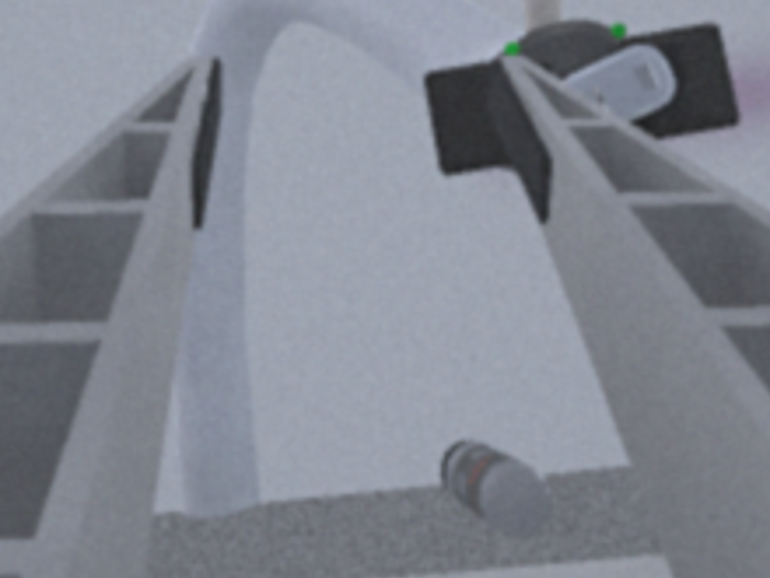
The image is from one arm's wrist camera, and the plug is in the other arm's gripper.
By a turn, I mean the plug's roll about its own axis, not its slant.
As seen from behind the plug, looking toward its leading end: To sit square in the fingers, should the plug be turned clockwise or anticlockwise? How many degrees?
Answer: 15° anticlockwise

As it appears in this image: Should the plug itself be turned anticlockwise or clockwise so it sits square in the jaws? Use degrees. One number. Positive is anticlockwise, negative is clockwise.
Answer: -15

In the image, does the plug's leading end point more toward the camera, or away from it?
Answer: toward

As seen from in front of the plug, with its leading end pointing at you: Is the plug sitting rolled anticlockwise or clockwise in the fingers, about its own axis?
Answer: anticlockwise

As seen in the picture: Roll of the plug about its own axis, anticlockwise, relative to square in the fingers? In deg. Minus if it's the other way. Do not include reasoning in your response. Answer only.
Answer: 15
